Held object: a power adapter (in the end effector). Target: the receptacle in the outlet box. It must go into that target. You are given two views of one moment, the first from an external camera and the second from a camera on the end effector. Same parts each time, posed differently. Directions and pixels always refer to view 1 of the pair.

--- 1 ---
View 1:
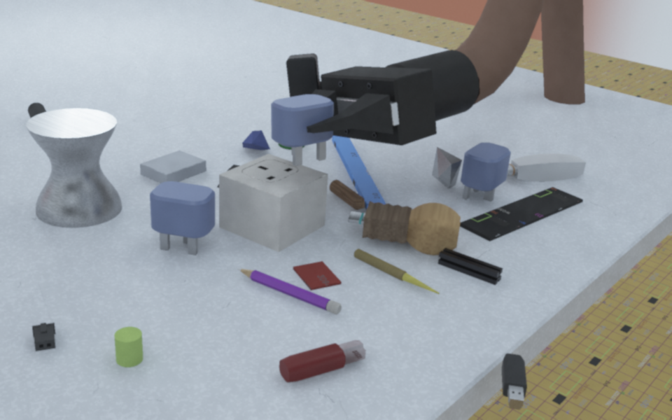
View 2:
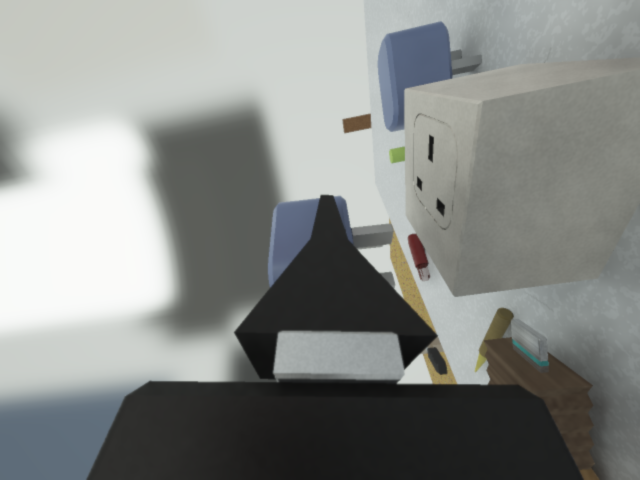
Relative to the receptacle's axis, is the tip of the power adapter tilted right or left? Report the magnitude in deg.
Right, 2.6°

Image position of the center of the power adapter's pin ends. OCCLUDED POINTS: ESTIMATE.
[302, 159]

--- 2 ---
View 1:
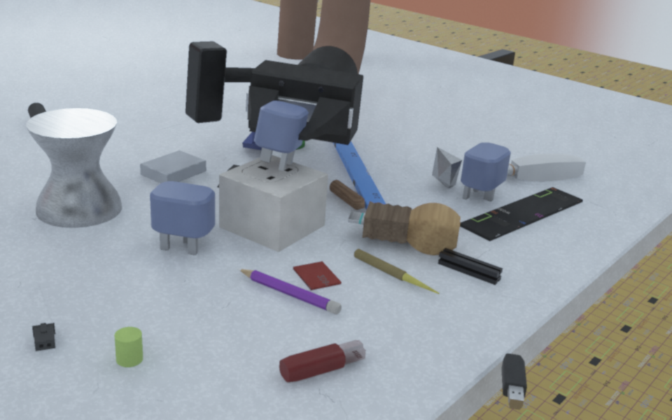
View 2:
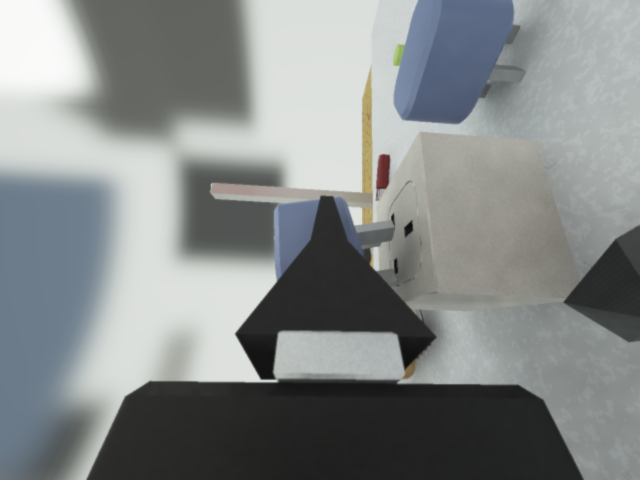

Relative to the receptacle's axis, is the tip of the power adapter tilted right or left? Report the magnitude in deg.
Left, 9.5°

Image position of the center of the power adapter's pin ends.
[273, 163]

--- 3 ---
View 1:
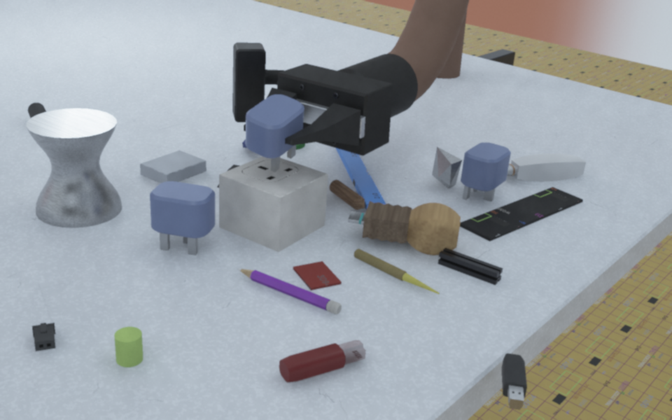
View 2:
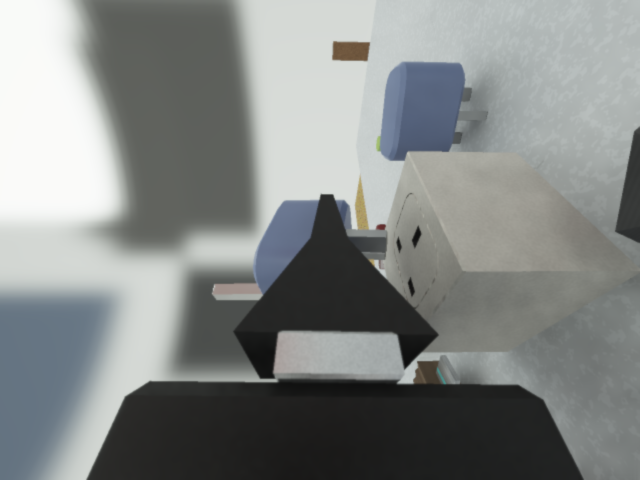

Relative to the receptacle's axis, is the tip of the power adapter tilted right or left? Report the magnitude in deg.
Left, 0.7°

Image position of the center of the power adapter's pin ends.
[273, 158]

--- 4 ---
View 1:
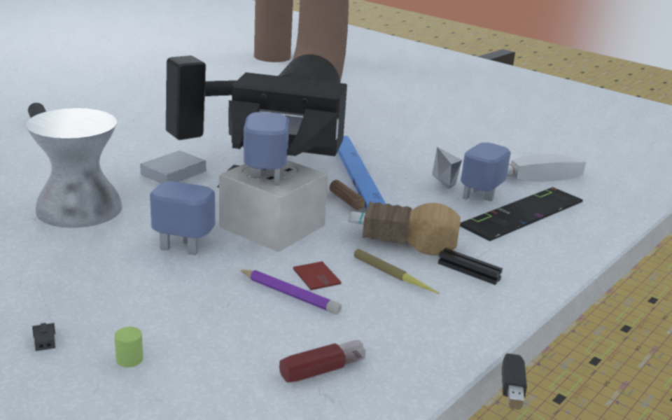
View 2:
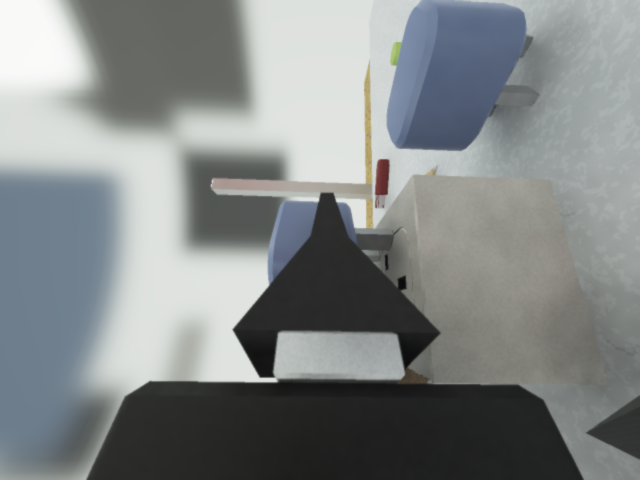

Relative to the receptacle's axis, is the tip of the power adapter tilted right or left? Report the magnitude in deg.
0.0°

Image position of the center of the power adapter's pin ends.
[265, 177]

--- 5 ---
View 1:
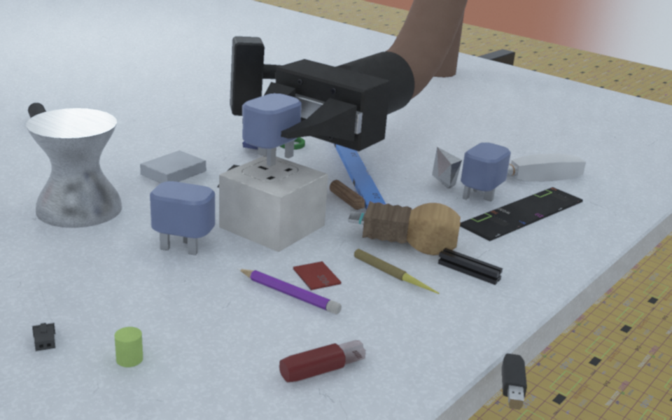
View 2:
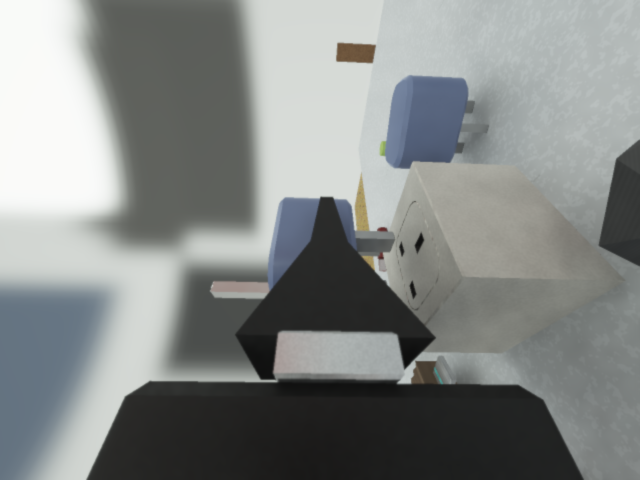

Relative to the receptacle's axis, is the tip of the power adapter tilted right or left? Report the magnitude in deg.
0.0°

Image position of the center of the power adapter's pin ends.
[270, 157]
